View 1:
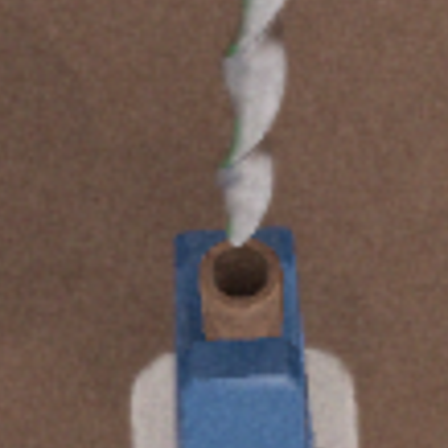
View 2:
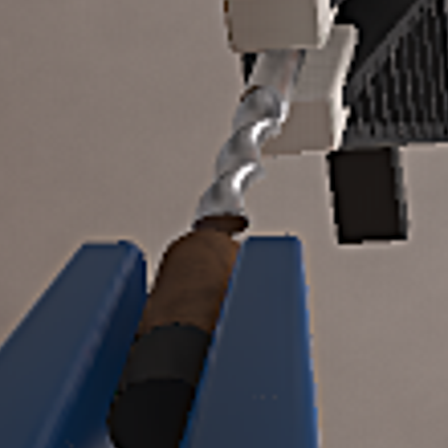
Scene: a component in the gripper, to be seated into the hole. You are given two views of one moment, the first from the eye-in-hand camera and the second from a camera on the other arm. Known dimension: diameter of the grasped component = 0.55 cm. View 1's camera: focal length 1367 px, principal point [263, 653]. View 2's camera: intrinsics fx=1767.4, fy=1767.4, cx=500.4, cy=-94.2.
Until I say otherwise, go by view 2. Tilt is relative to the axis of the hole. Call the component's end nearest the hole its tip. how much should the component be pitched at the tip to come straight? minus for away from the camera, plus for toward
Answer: -4°
